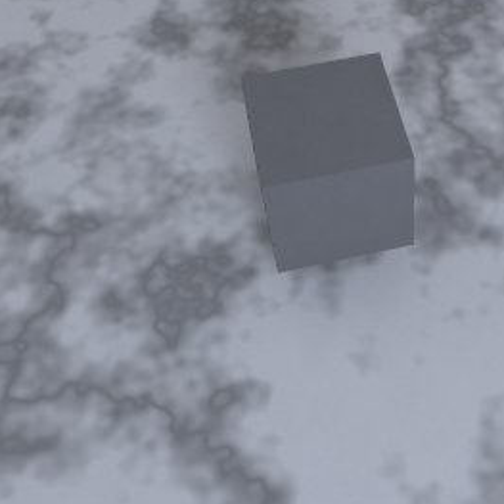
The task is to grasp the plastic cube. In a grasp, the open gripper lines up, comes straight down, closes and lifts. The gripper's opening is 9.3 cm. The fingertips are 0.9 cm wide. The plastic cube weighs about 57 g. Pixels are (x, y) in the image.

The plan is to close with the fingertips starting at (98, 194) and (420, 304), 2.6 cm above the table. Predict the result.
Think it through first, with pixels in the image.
Way in: clear.
Between the pads: nothing. They close 0.4 cm to the side of it.
Answer: The fingers miss it, and close on air.
